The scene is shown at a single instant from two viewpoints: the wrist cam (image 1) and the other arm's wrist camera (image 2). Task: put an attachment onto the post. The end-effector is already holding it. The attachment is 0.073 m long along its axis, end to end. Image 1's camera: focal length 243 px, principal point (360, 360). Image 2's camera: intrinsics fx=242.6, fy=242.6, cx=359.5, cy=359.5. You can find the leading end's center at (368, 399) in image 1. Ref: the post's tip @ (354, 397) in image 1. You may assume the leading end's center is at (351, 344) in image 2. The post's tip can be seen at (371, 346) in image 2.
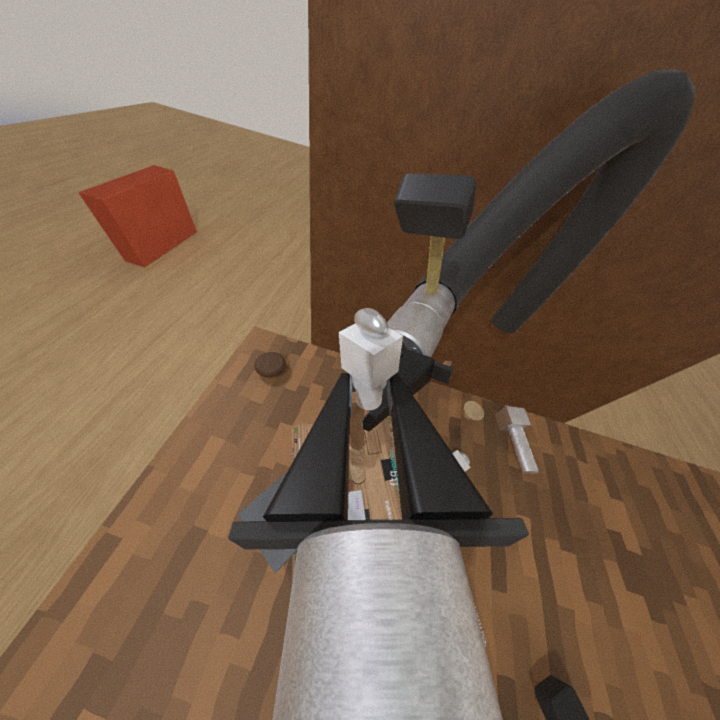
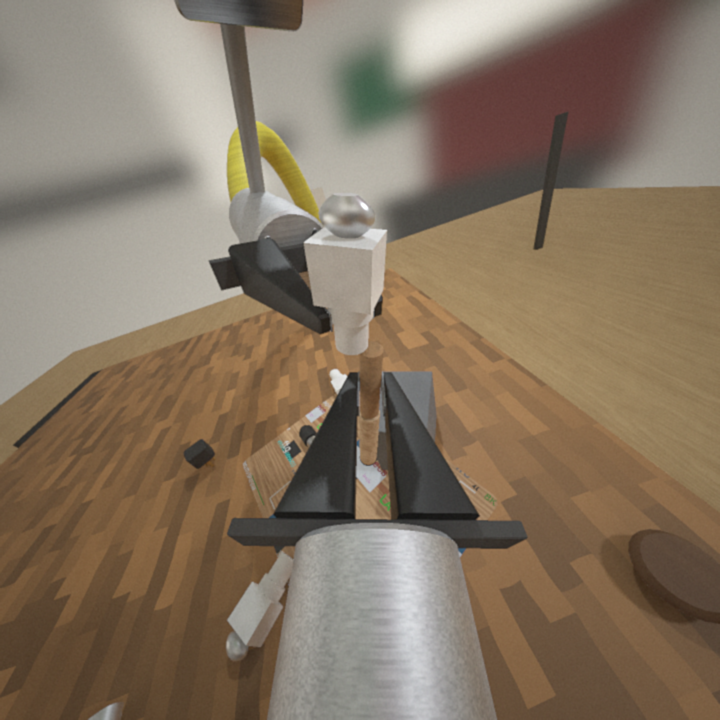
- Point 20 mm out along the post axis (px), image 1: (353, 379)
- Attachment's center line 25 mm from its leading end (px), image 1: (369, 375)
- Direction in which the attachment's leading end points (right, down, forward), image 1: [0.01, 0.75, 0.67]
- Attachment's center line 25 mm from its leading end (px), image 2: (350, 307)
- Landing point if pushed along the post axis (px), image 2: (352, 348)
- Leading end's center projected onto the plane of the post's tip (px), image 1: (368, 402)
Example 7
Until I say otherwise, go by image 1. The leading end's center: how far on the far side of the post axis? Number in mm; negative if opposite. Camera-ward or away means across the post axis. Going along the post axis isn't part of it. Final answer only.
-5
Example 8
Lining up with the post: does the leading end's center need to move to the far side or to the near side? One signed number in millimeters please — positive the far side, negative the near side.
5
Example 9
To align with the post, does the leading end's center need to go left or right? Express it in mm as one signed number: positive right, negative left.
-11
